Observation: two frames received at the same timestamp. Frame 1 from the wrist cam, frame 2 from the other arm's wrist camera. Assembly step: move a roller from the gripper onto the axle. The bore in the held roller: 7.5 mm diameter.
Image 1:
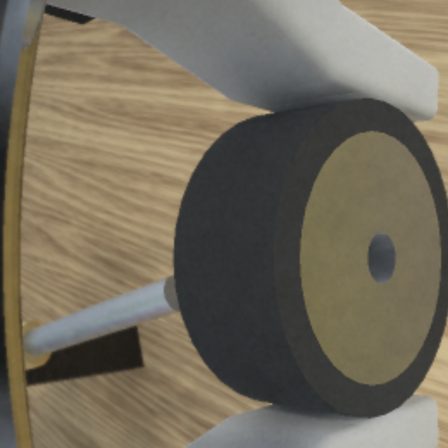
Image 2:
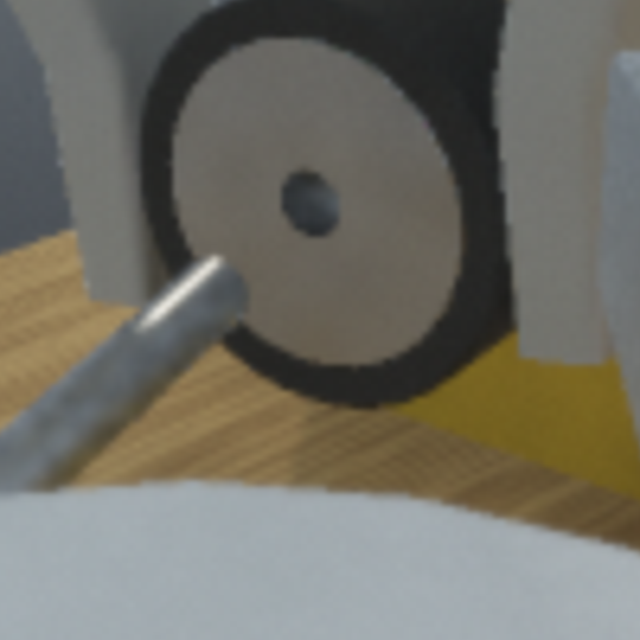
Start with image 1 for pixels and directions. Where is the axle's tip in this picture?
(177, 293)
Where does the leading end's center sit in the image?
(280, 258)
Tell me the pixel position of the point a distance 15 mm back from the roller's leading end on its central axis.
(353, 258)
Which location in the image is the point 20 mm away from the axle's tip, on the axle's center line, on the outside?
(247, 269)
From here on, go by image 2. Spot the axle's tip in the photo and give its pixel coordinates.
(214, 293)
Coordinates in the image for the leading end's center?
(310, 204)
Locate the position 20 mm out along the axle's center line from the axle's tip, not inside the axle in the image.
(286, 228)
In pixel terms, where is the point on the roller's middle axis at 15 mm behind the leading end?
(382, 161)
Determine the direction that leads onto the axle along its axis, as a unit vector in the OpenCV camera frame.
[-0.38, 0.19, -0.91]
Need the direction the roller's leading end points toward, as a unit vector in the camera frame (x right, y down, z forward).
[-0.57, 0.21, -0.79]
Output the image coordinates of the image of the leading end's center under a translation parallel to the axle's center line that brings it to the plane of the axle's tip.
(212, 293)
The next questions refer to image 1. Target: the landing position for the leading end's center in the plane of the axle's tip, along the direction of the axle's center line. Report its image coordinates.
(177, 292)
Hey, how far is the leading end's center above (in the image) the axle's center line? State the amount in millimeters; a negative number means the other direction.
0.2
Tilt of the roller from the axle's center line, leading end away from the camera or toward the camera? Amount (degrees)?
3.9° away
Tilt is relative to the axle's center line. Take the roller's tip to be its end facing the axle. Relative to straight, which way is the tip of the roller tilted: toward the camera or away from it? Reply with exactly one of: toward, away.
away
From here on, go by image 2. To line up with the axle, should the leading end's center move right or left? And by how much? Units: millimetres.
0.2 mm right
